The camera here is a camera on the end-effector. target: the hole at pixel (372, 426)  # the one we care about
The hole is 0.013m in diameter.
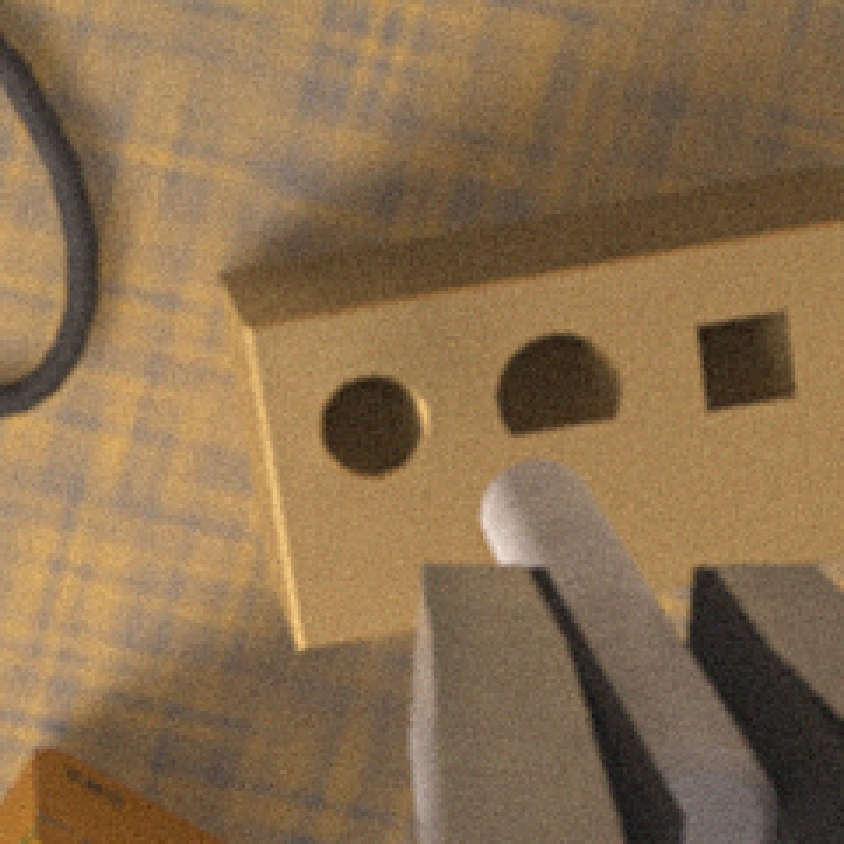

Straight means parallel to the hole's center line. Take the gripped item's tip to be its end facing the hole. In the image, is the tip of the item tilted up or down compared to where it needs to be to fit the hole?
up
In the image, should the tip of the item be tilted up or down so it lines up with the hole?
down
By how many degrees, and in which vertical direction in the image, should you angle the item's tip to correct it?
2° down
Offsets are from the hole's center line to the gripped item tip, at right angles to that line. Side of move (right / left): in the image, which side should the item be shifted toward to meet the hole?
Left
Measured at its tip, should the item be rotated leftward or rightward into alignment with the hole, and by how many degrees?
Leftward, 4°
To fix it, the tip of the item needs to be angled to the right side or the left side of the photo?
It needs to be angled to the left side.
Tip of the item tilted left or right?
Right
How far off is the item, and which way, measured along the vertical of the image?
2.0 mm toward the bottom
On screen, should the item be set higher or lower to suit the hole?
higher
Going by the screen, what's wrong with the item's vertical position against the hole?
It's low
